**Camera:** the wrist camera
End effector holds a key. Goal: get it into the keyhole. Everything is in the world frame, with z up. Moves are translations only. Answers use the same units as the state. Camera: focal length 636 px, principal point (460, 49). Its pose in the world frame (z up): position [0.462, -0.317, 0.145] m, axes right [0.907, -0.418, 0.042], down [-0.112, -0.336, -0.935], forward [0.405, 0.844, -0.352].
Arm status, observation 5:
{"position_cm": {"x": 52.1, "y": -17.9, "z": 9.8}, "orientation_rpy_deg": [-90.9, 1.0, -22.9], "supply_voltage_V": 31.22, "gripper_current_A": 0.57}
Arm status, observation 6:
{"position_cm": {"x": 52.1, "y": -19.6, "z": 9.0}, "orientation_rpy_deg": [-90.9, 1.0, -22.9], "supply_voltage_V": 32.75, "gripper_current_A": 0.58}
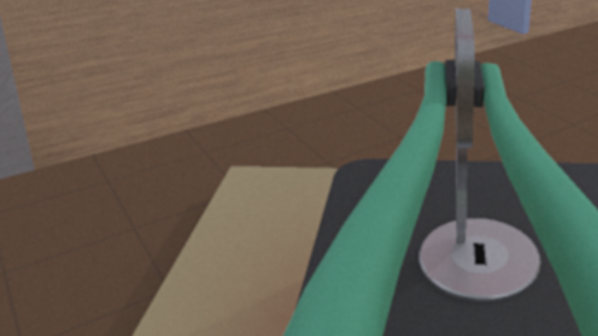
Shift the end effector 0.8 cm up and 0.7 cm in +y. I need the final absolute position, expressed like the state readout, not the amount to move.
{"x": 52.1, "y": -18.9, "z": 9.8}

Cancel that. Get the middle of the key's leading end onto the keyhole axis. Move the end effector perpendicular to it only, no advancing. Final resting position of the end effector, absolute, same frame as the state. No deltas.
{"x": 52.3, "y": -20.2, "z": 9.0}
